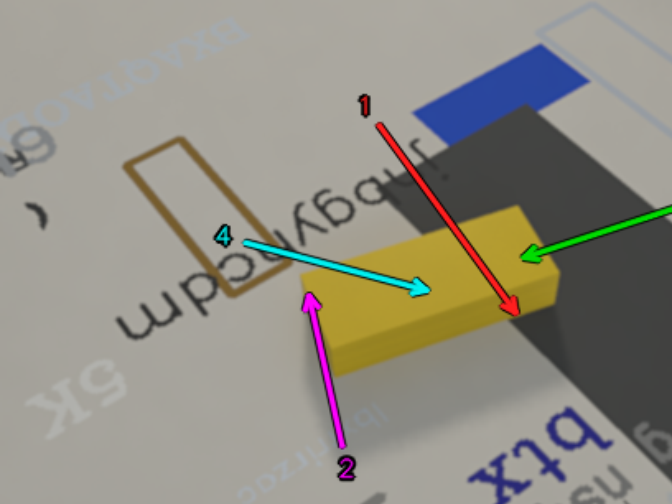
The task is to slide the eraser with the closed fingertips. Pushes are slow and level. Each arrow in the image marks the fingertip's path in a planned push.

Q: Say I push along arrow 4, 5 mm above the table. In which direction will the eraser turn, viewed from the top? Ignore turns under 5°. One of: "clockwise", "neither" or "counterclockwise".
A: counterclockwise
